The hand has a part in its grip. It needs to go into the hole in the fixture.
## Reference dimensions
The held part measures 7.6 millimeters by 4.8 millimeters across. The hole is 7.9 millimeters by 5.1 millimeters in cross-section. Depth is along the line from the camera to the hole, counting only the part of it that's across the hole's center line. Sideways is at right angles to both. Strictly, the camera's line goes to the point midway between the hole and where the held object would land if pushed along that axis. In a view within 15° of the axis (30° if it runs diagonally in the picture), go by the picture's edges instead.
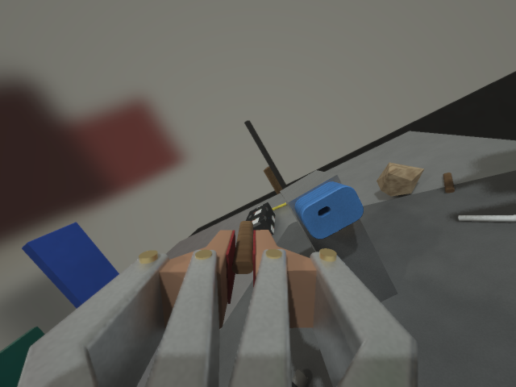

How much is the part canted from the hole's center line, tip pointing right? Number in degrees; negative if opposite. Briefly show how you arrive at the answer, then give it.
Tip at (246, 224)
30 mm back along its center line: (244, 249)
If it were straight, that would be at (243, 250)
The difference has a component of 1.2 px right
At about 2.36 px/mm, that's 1.2 / 2.36 = 0.5 mm
Its tail end leans asin(0.5 / 30) = 1° that way, so its tip points left
Answer: -1
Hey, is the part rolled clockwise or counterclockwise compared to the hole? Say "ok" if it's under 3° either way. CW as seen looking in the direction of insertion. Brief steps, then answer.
Across its tip, its midline runs from (239, 224) to (253, 224)
Matched to the hole, that would run from (240, 228) to (252, 221)
So it's rolled about 31° clockwise
Answer: clockwise
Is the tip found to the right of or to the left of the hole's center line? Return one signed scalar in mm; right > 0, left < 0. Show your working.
Tip at (246, 224), hole at (324, 211)
Gap along the axis ≈ 2.3 mm
Pushed straight in, it lands at (246, 223)
Its miss has a component of 74.7 px left
Scale that way ≈ 1.72 px/mm
Offset = 74.7 / 1.72 = 43.4 mm
Answer: -43.4
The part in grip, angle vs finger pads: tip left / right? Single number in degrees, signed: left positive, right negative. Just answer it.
+1
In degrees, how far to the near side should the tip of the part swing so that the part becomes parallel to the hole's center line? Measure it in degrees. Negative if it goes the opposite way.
0
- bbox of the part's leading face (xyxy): [239, 220, 253, 228]
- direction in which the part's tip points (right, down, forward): [-0.03, -0.18, 0.98]
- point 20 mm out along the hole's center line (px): (339, 223)
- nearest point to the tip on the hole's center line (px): (325, 213)
